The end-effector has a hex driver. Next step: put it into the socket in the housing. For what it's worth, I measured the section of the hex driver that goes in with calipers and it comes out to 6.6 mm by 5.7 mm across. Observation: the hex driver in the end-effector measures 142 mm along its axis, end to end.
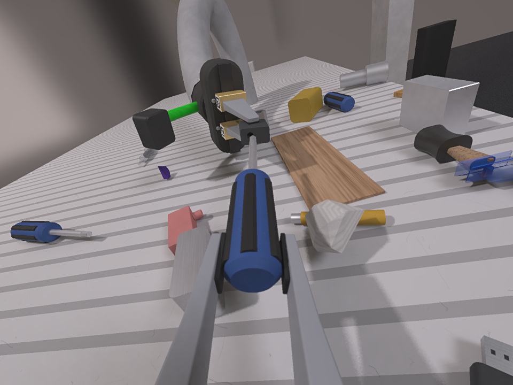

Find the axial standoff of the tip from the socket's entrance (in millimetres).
11
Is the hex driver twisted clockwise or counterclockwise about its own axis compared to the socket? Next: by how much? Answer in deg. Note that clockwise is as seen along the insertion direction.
Can't tell exactly from this view: somewhere between 26° clockwise and 10° counterclockwise. A closer look or another angle would help.
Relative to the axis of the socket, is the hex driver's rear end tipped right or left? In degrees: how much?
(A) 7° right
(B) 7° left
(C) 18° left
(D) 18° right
B
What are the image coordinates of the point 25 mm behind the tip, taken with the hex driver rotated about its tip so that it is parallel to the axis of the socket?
(256, 150)
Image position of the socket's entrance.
(250, 135)
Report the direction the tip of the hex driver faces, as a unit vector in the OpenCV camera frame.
[-0.01, -0.60, 0.80]
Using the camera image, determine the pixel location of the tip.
(252, 138)
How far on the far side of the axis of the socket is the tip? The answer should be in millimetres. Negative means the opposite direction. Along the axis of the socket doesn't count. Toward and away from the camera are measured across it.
-1
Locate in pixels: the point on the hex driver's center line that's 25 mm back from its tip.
(252, 150)
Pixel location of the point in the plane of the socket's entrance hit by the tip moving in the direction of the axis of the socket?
(251, 134)
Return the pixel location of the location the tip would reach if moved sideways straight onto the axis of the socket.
(251, 139)
